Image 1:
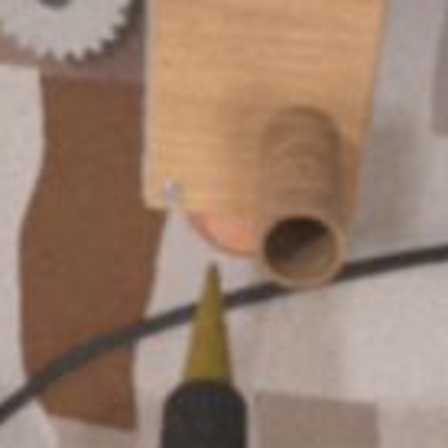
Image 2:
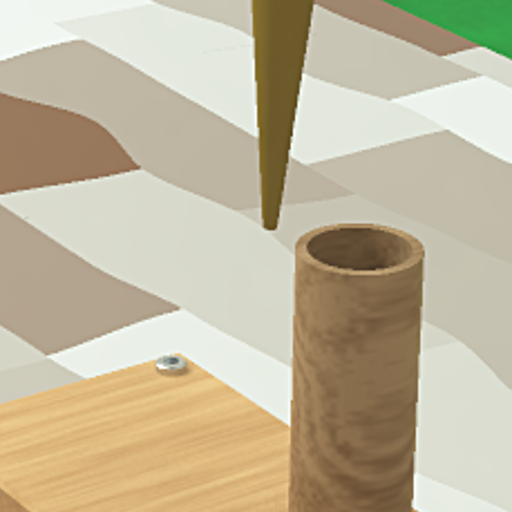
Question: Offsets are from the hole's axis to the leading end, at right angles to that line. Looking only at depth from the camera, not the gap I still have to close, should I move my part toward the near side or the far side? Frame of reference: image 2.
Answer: Toward the far side.
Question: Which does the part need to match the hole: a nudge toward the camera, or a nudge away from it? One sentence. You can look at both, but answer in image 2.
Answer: It needs a nudge away from the camera.
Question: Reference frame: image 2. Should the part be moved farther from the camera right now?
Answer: Yes
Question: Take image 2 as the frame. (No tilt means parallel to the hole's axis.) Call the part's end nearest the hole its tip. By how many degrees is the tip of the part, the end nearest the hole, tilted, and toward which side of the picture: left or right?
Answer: 1.8° to the left
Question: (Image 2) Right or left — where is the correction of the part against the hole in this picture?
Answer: Right
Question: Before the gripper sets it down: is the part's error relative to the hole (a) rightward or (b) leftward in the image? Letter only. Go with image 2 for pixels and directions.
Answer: b
